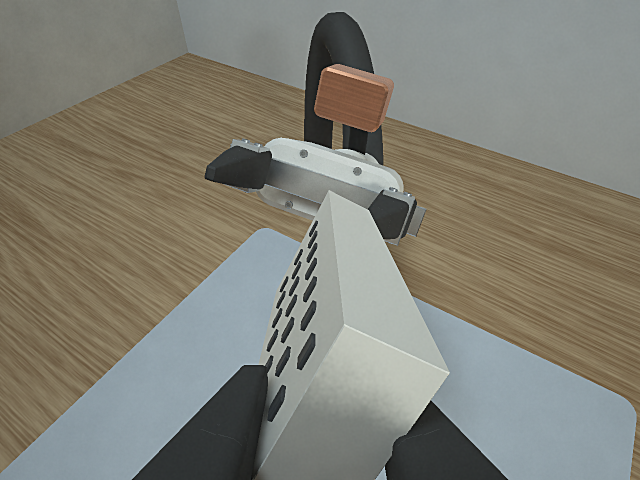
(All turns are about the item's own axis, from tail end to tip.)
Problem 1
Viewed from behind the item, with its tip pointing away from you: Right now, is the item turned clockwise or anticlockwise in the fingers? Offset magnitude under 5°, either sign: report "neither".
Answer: clockwise
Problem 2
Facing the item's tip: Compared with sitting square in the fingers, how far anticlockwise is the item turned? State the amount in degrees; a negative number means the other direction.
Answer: +27
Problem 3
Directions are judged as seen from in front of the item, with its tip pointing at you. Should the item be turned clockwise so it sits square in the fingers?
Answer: yes
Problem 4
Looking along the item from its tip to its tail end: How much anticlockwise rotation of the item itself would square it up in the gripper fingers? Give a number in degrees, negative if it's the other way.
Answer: -27
